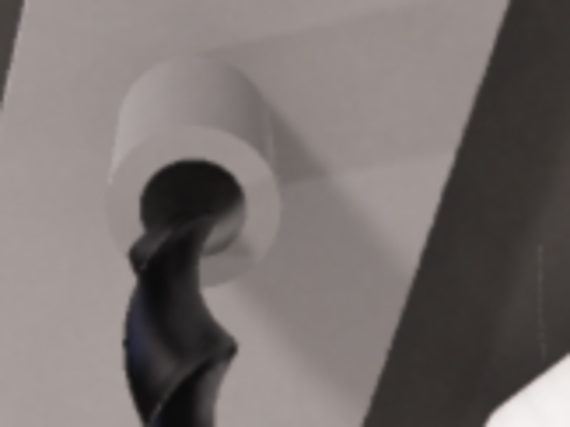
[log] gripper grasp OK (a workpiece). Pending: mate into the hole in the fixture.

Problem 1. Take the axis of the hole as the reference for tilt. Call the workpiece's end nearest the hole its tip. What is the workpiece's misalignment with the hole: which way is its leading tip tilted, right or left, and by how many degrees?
Left, 3 degrees
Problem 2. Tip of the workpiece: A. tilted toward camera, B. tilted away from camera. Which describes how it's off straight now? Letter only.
A
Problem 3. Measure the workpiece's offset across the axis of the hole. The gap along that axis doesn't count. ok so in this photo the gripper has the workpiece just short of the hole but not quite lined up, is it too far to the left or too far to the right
too far to the left
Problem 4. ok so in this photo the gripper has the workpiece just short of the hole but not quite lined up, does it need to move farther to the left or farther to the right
farther to the right
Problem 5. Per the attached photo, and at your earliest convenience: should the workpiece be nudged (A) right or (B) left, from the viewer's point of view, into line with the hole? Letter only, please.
A
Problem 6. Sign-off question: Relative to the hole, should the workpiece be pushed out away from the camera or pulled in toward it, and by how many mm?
In toward the camera, 2 mm
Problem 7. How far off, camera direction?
2 mm too far from the camera.
